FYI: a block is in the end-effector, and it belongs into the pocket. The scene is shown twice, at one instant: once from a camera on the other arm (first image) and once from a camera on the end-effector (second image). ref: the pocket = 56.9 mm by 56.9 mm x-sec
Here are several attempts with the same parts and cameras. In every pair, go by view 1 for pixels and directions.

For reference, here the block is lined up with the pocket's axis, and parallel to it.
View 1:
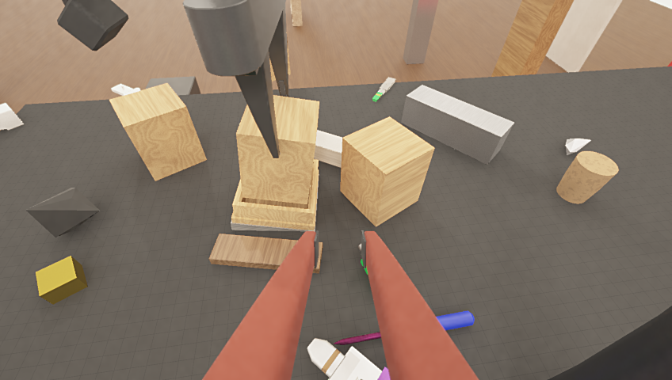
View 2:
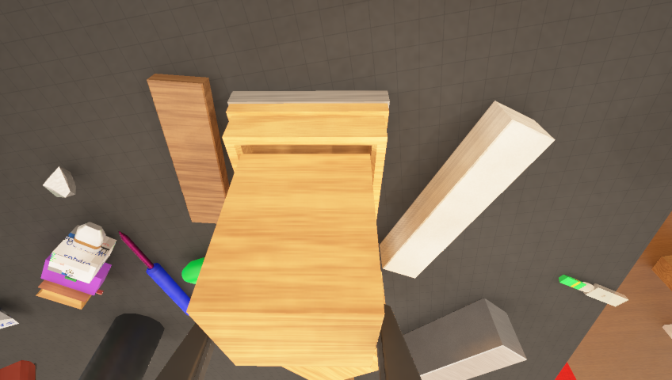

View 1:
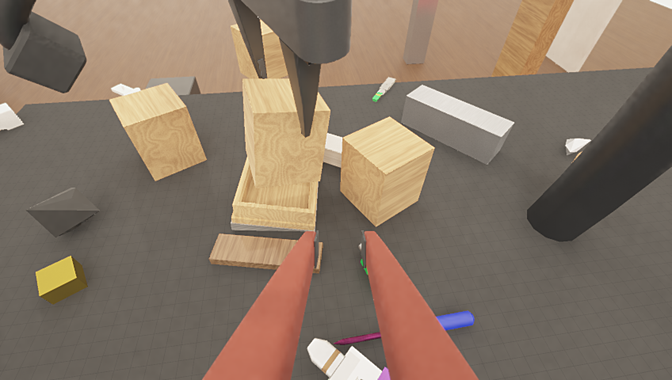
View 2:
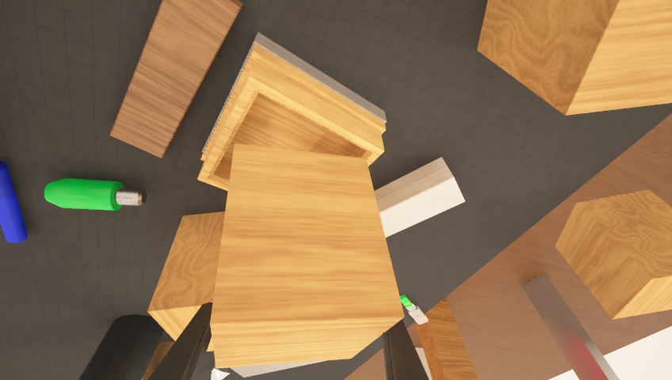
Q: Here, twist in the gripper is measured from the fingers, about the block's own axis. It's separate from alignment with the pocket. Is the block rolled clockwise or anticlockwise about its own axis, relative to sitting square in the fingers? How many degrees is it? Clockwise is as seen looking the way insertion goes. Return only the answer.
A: clockwise, 16 degrees
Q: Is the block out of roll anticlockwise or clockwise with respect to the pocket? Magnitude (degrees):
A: anticlockwise, 20 degrees
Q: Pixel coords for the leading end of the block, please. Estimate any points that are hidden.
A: (281, 165)
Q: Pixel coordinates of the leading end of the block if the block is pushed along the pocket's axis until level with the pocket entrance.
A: (281, 176)
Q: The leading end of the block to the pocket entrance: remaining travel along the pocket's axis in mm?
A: 14.3 mm

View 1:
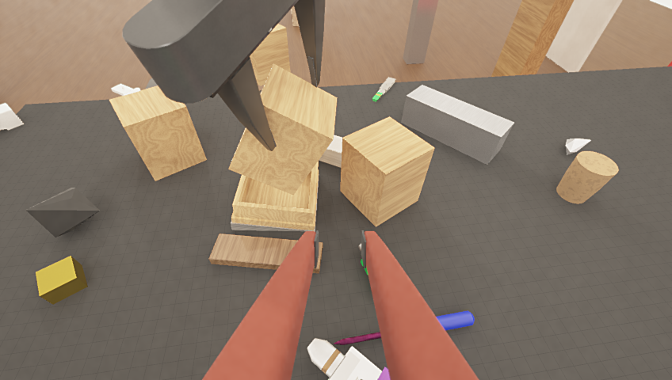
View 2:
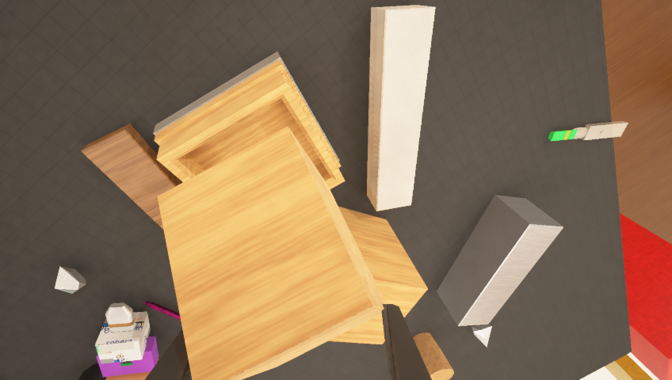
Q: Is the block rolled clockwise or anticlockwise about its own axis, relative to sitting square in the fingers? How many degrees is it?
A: anticlockwise, 14 degrees
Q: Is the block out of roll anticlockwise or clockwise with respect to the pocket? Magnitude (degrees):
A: clockwise, 2 degrees
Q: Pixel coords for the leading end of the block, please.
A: (268, 160)
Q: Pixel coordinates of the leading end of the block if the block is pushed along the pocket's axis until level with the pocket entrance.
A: (268, 179)
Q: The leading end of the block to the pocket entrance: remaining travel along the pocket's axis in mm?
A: 23.8 mm

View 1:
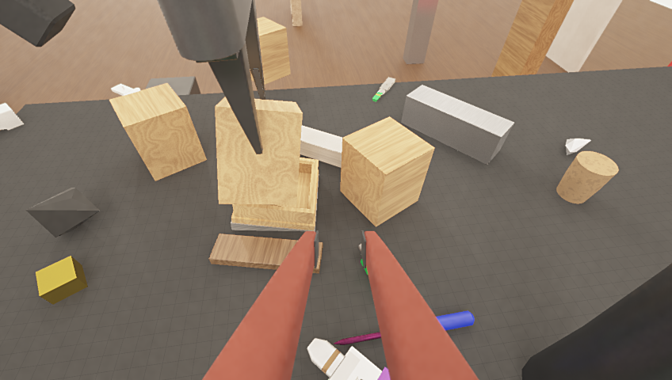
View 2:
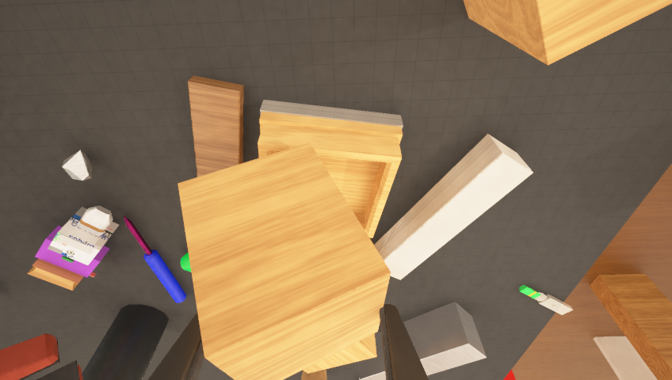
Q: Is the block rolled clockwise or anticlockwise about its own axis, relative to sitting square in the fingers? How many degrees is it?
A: anticlockwise, 1 degree
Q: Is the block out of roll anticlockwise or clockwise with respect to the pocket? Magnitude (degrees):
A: anticlockwise, 9 degrees
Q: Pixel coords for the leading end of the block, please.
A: (259, 189)
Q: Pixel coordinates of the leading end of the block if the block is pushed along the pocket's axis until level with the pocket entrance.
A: (260, 204)
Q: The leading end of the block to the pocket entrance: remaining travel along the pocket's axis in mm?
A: 18.2 mm

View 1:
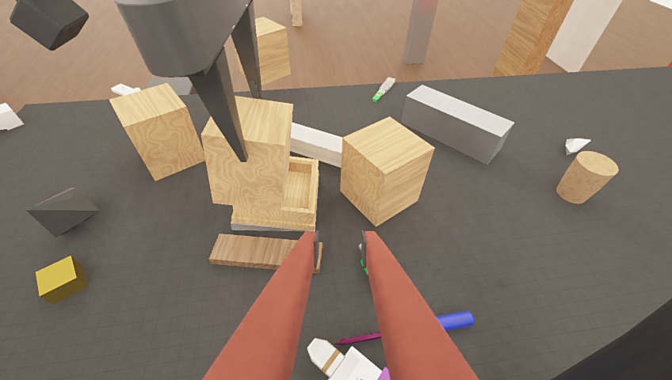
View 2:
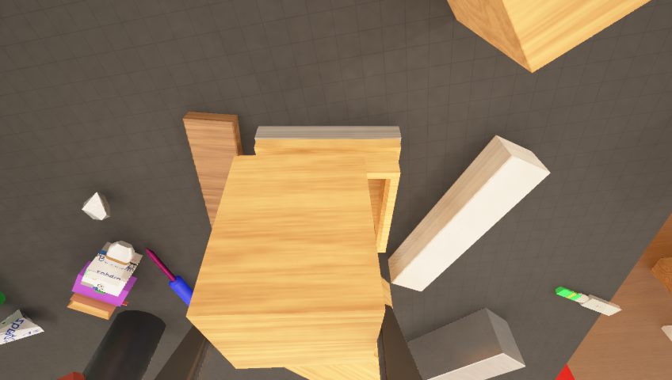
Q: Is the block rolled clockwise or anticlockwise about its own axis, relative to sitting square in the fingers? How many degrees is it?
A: 0 degrees
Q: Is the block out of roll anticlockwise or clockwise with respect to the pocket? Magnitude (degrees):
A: 0 degrees
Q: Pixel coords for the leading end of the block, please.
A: (254, 183)
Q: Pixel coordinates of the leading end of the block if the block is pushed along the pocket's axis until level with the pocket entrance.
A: (254, 186)
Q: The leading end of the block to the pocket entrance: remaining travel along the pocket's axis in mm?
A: 3.0 mm

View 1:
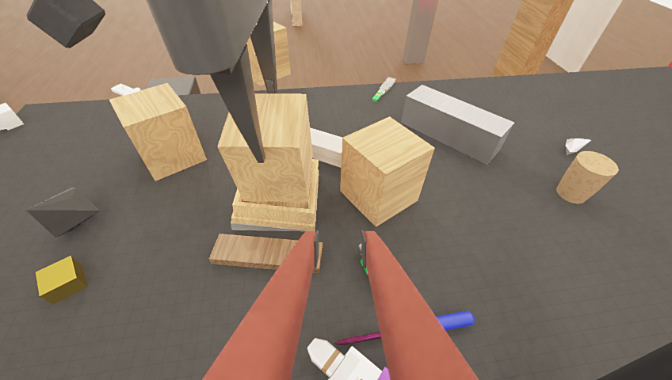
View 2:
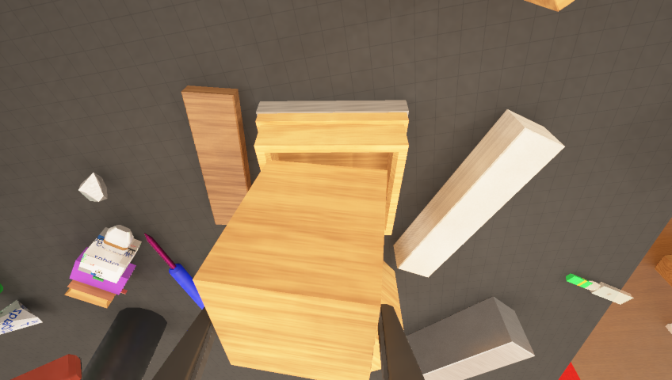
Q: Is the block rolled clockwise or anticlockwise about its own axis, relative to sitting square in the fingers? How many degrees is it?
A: clockwise, 1 degree
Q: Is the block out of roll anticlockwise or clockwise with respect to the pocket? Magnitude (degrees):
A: 0 degrees
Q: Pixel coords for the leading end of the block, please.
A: (280, 175)
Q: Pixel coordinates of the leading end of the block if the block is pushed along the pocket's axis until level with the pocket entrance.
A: (279, 182)
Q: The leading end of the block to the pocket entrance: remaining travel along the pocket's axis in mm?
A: 8.5 mm
